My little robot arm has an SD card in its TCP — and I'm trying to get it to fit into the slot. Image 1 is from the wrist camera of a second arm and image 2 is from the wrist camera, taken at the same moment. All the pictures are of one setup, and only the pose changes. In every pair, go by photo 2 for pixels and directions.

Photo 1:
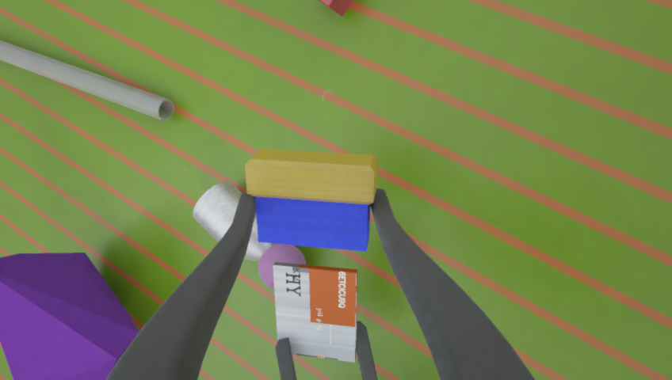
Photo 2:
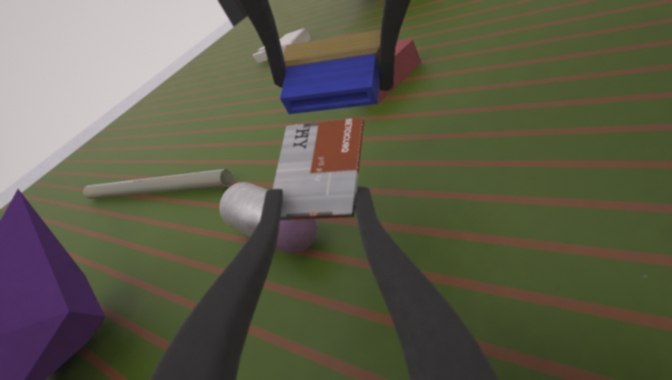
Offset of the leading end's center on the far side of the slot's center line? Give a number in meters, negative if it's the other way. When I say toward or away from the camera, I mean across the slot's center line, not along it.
0.0000
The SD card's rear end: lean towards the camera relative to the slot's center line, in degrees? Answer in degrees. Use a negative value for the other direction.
0
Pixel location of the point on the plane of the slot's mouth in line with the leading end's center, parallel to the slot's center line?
[328, 101]

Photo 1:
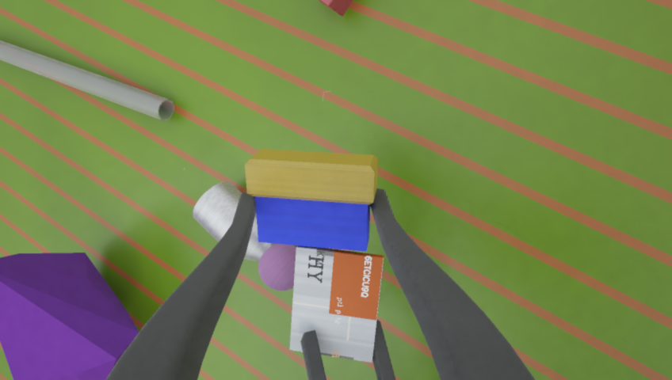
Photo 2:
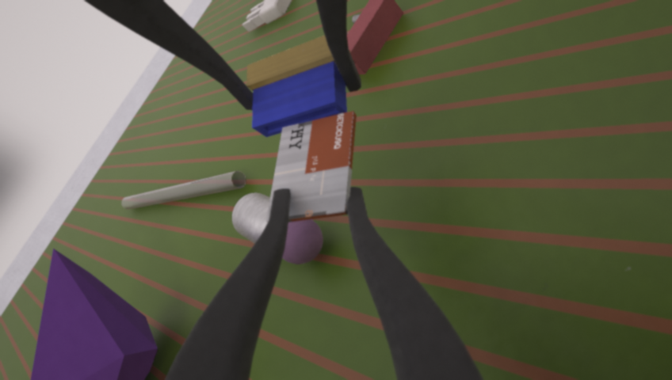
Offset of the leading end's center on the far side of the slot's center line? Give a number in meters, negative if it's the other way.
-0.0041
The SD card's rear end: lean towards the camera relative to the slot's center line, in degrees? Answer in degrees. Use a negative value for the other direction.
7
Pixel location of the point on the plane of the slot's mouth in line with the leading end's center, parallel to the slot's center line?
[318, 113]

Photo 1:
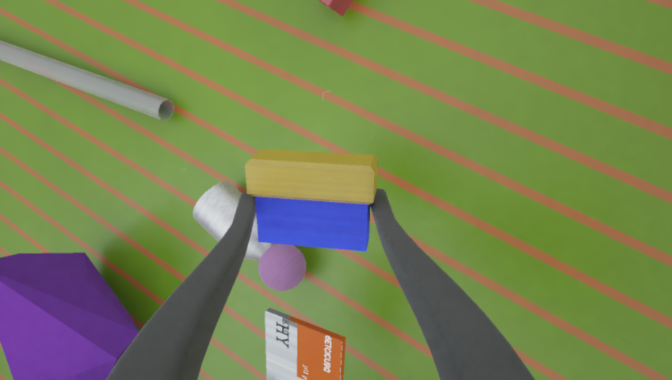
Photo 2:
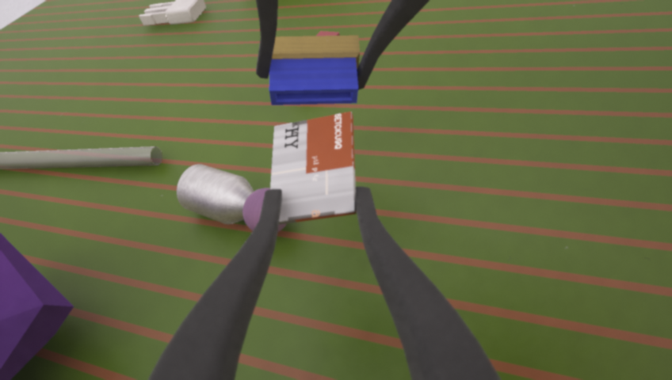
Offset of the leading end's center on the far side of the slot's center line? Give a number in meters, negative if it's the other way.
-0.0123
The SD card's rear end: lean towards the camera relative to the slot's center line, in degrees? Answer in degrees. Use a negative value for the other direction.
0
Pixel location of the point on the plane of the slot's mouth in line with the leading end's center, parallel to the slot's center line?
[311, 72]

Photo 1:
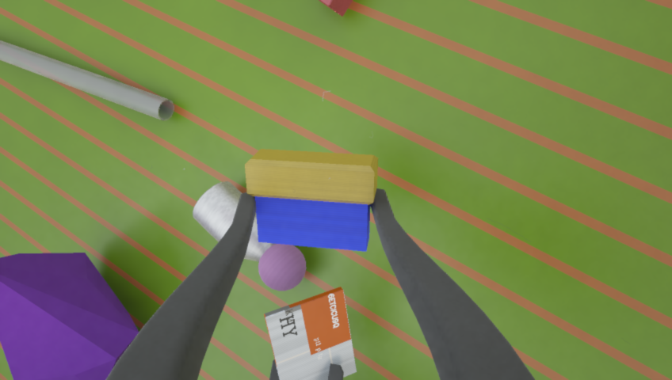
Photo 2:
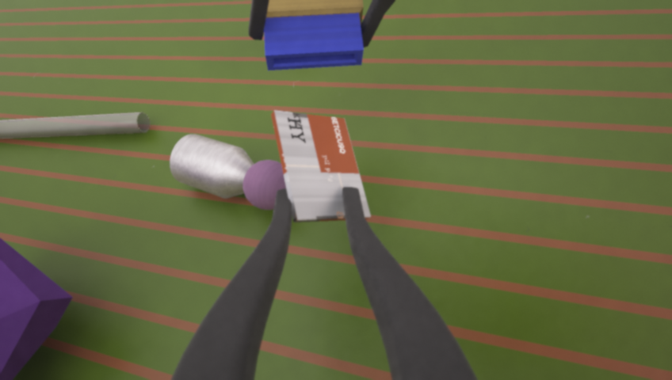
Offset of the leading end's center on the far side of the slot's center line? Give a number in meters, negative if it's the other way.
-0.0014
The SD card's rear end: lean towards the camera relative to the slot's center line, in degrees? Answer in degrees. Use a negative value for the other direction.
-1
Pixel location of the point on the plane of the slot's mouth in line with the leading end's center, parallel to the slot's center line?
[304, 58]

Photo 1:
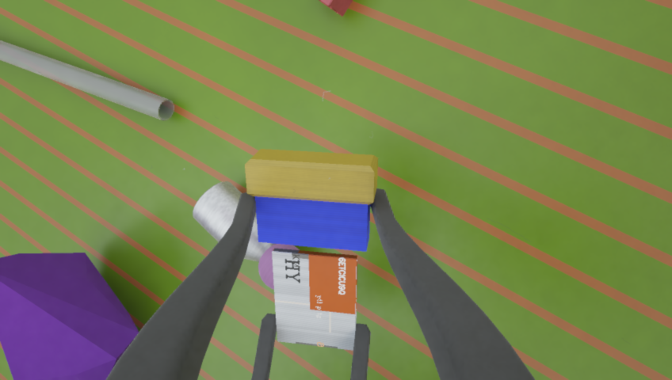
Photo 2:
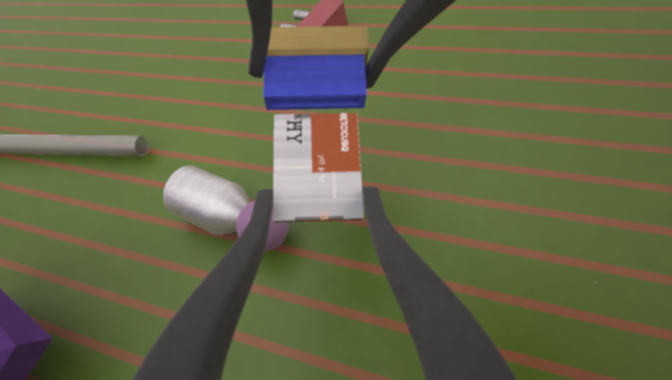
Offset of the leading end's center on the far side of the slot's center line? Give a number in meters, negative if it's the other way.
0.0000
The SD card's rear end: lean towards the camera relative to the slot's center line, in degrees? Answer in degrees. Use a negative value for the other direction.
0
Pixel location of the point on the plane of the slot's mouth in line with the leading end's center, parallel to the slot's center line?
[315, 102]
